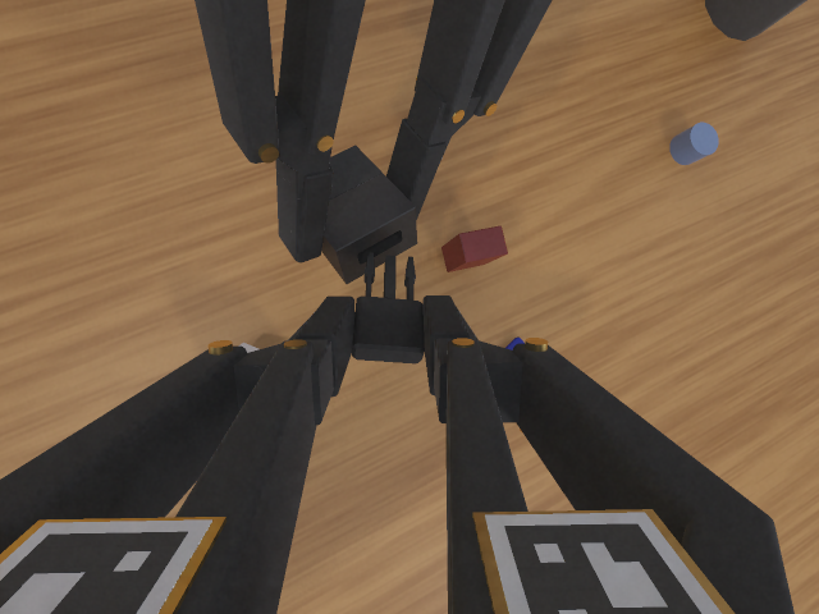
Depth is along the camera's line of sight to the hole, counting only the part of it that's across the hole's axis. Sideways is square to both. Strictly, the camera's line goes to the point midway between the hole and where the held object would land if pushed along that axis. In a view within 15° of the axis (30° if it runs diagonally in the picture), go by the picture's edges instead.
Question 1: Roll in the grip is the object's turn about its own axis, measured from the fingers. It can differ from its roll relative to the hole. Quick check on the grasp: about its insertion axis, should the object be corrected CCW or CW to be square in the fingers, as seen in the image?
CCW
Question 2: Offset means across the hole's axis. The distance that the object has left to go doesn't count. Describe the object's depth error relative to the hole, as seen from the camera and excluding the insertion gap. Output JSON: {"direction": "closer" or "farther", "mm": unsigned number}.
{"direction": "farther", "mm": 2.7}
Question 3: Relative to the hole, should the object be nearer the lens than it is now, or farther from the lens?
Nearer
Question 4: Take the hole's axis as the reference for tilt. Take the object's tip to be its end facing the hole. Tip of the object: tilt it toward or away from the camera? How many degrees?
Toward, 19.8°
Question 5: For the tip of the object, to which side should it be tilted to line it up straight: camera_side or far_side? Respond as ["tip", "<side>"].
["tip", "camera_side"]
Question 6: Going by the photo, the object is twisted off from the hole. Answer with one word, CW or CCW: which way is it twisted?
CW
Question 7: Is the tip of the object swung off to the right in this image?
Yes.
